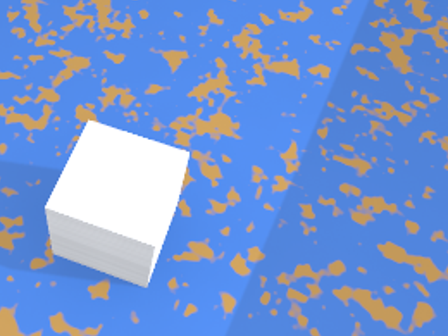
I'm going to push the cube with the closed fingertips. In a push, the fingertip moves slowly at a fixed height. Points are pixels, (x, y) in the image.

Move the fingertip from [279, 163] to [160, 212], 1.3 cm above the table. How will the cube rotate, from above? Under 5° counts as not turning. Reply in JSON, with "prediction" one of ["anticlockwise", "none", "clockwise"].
{"prediction": "none"}
